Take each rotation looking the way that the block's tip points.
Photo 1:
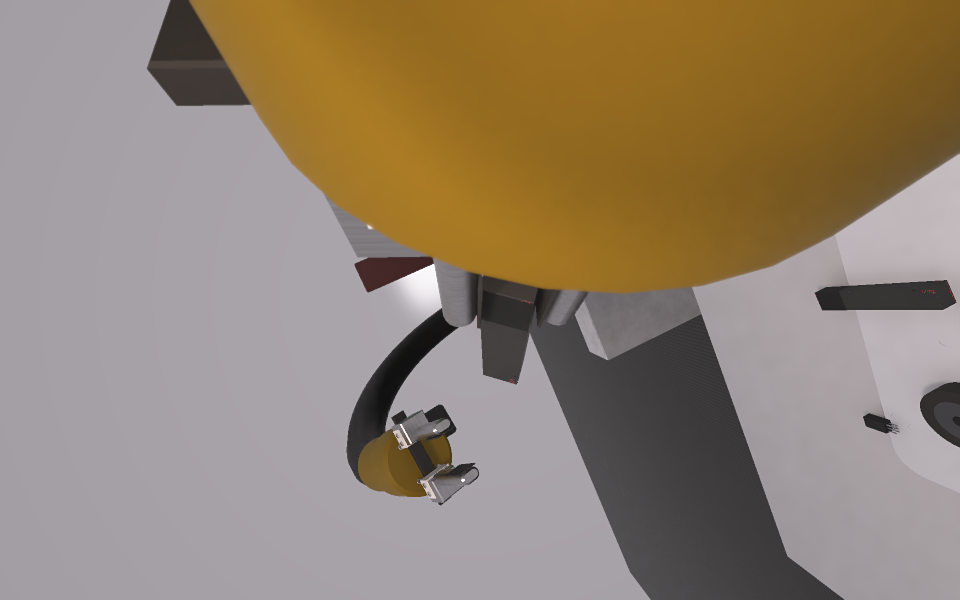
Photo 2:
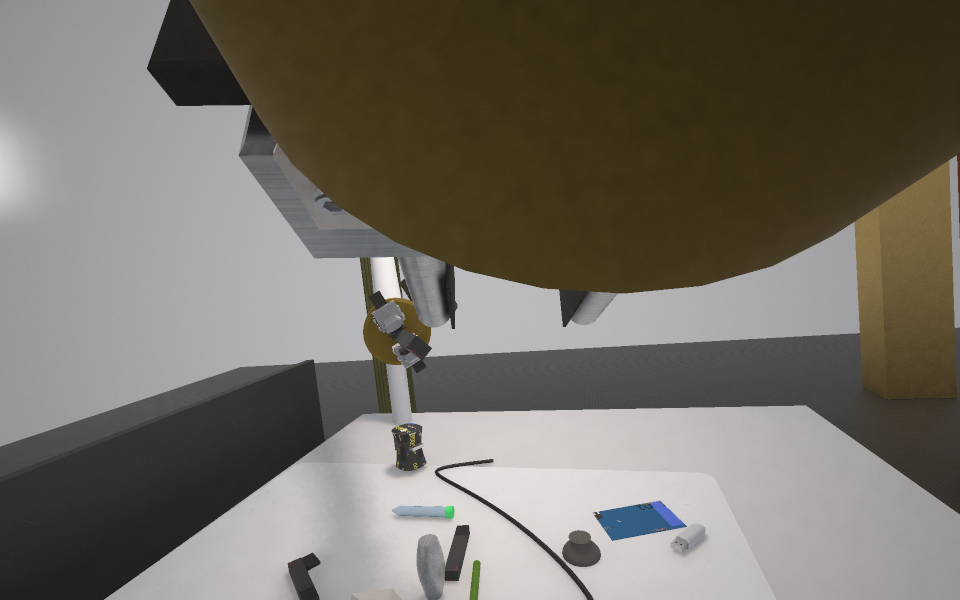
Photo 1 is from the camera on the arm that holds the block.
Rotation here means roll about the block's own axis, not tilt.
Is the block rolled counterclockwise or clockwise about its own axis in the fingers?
clockwise
